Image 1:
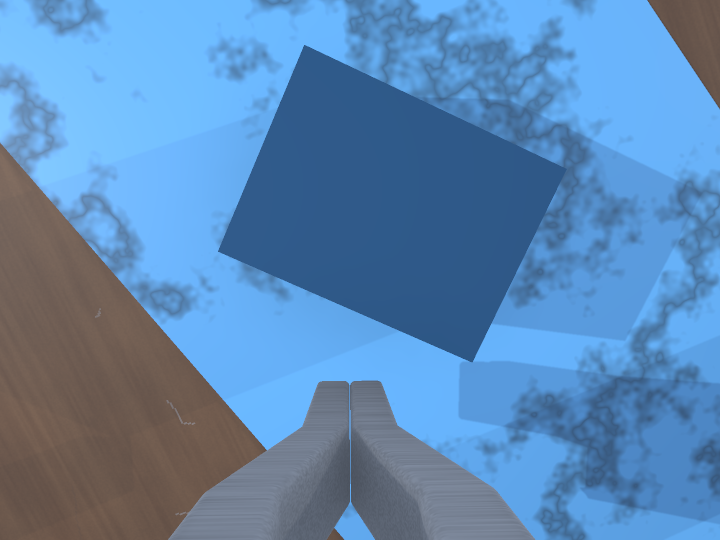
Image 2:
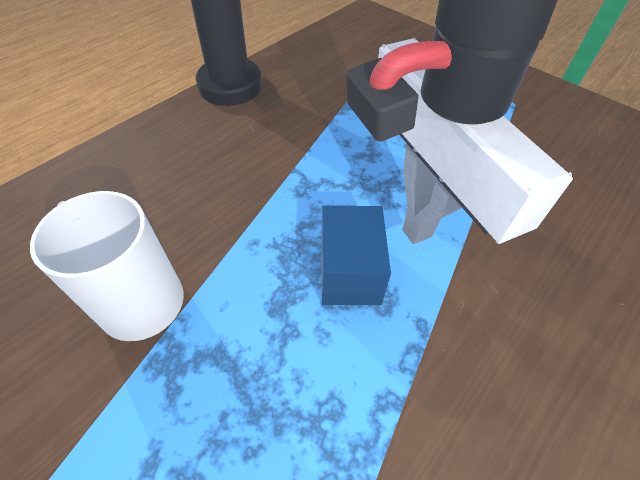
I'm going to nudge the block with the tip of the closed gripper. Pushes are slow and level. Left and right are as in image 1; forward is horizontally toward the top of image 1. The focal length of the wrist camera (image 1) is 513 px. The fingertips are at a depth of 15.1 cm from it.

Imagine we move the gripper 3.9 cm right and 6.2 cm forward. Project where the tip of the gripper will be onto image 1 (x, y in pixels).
(487, 202)

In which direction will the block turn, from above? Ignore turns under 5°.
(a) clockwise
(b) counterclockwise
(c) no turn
b

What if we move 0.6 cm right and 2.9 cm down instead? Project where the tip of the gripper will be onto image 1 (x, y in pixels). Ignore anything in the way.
(367, 382)
